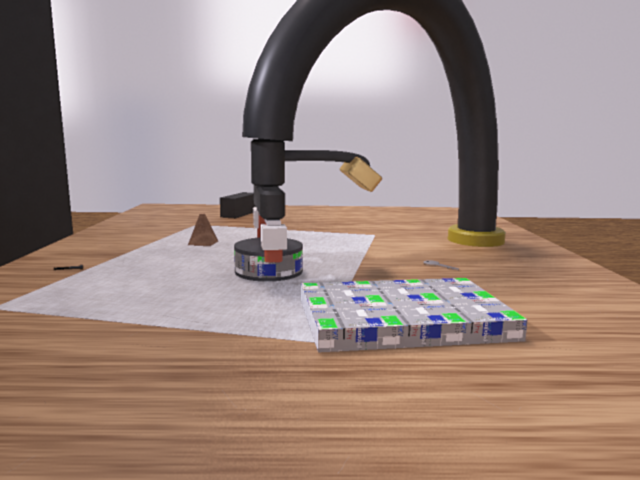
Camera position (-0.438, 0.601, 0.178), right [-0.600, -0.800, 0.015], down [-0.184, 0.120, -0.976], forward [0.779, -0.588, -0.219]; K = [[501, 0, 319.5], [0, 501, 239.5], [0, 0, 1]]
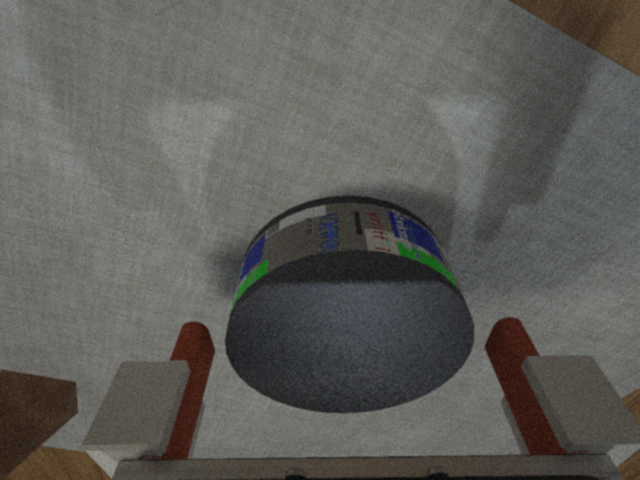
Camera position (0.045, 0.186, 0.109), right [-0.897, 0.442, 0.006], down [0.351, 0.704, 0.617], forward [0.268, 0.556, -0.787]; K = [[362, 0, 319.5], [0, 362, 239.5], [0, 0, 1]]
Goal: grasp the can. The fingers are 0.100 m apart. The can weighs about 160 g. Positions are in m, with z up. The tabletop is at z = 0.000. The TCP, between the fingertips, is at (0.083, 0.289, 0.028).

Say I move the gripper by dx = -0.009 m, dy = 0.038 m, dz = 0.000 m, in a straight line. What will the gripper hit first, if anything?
The can

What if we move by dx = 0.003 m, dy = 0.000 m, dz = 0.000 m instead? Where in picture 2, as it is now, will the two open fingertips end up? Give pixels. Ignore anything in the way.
(205, 340) and (478, 337)
